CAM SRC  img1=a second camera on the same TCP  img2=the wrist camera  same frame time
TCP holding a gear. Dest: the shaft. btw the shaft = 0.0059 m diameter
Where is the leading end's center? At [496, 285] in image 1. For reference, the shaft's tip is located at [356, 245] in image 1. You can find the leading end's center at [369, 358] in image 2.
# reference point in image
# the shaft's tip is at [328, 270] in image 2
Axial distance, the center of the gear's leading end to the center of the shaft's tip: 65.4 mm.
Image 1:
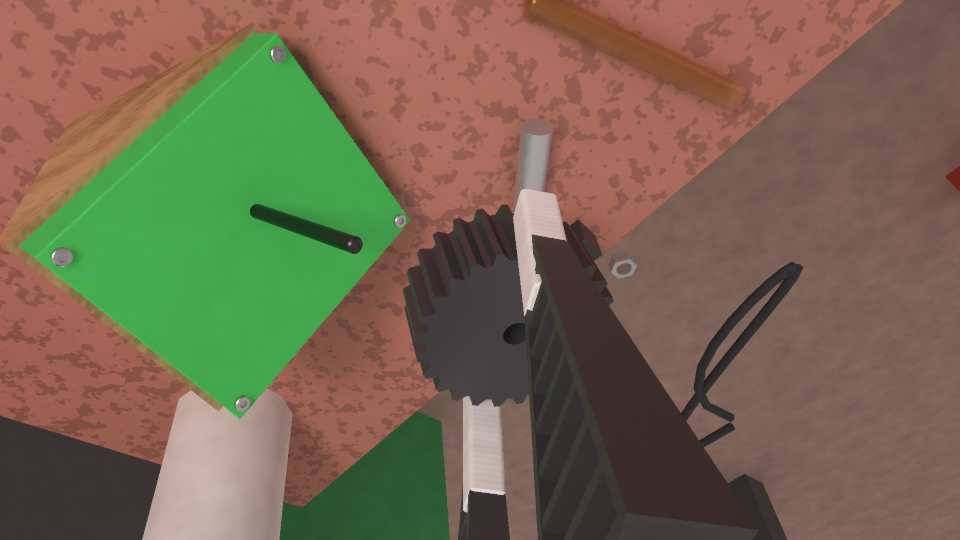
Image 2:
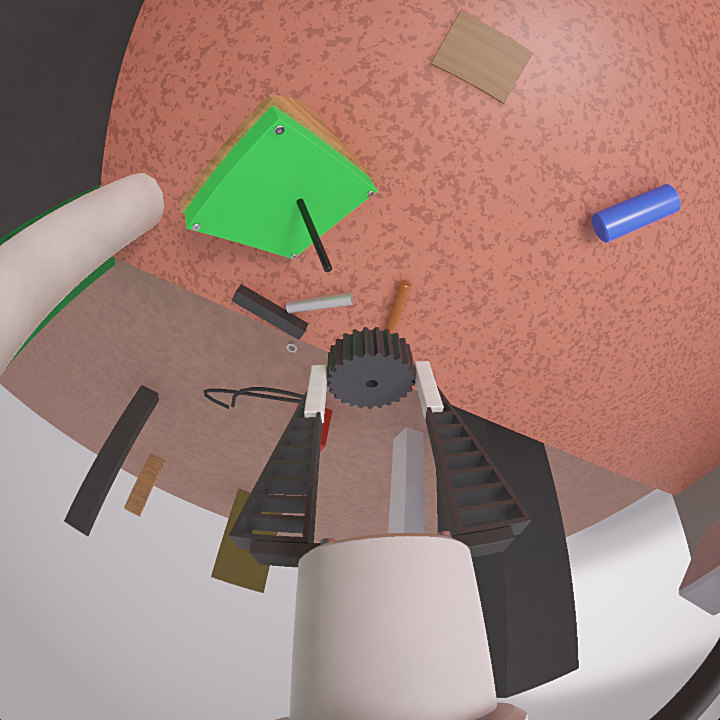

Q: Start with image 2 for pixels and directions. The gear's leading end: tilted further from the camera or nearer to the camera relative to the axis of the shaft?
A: further
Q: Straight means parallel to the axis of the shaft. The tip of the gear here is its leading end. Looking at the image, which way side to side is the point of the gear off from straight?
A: Right
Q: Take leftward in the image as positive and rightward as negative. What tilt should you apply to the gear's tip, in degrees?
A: 14.1°
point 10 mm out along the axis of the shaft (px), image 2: [333, 282]
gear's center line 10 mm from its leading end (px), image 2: [370, 370]
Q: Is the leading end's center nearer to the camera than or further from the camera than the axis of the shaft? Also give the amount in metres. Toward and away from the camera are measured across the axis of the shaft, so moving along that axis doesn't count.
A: 0.000 m
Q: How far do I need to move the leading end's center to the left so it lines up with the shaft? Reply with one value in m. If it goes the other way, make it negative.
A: 0.003
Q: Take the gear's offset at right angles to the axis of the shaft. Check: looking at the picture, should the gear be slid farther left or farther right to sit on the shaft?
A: Farther left
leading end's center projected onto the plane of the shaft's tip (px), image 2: [332, 268]
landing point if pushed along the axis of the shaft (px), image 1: [355, 238]
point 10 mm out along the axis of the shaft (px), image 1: [374, 251]
